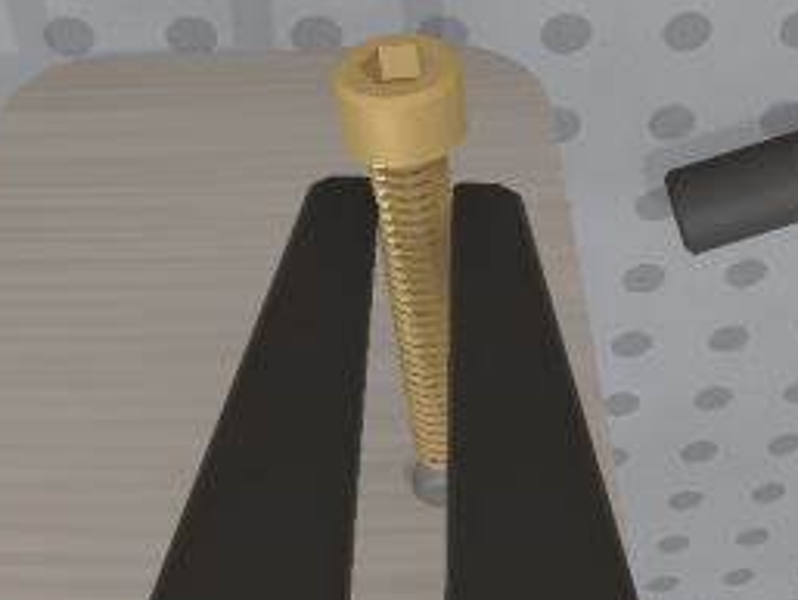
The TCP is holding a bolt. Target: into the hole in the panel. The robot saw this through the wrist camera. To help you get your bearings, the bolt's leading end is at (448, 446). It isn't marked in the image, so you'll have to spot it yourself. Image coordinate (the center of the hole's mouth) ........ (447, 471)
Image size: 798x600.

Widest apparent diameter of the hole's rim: 71 px
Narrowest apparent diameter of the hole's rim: 57 px
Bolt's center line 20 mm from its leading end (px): (424, 279)
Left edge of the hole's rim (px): (411, 472)
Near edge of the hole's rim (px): (448, 501)
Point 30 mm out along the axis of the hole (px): (444, 245)
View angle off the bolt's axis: 41 degrees
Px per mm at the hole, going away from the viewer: 9.1
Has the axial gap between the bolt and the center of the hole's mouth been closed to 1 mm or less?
No
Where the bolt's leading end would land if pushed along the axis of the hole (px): (449, 472)
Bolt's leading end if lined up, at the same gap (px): (447, 446)
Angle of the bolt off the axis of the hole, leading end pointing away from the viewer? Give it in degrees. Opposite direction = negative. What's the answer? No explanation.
-6
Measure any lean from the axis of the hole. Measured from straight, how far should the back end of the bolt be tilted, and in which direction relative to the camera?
6°, toward the camera
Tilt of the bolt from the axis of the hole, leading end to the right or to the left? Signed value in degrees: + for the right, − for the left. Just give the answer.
5
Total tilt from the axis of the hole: 8 degrees
